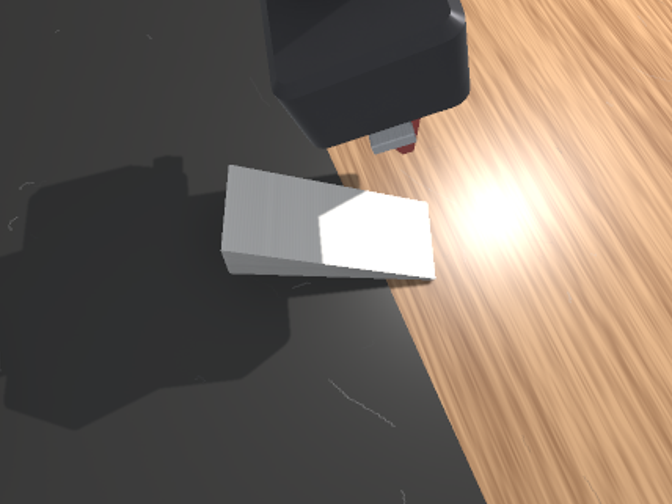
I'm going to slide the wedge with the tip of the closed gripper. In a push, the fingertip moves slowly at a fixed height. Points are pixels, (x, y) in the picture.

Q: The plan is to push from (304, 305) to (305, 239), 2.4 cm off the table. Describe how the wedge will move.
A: It slides along with almost no turn.
